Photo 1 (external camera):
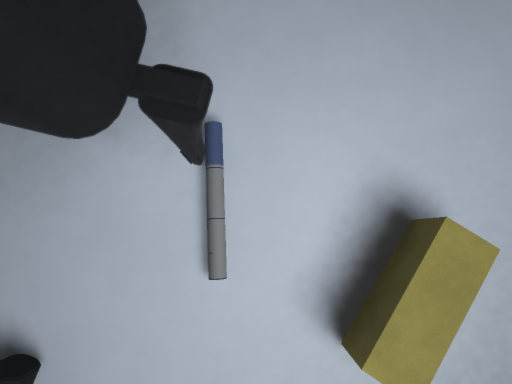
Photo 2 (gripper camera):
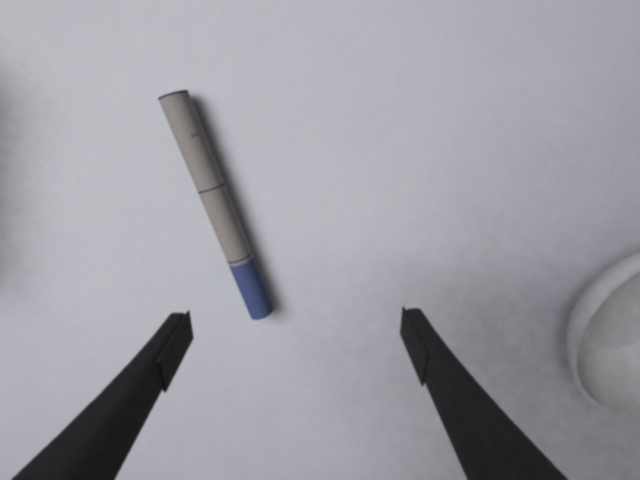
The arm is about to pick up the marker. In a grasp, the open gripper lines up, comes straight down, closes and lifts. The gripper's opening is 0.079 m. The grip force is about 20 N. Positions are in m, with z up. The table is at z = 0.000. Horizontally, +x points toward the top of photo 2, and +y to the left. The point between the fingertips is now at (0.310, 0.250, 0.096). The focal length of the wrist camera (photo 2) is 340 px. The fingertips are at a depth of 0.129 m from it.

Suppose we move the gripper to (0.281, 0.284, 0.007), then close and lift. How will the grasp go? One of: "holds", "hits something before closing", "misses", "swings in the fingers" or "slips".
holds
